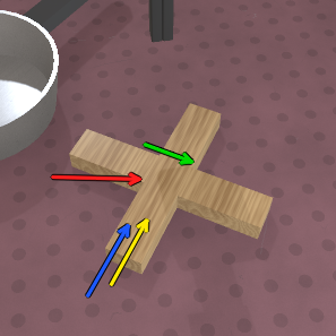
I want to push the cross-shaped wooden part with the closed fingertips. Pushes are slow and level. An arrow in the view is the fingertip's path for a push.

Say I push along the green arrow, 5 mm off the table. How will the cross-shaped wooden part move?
It slides, and turns clockwise by about 20° (seen from above).
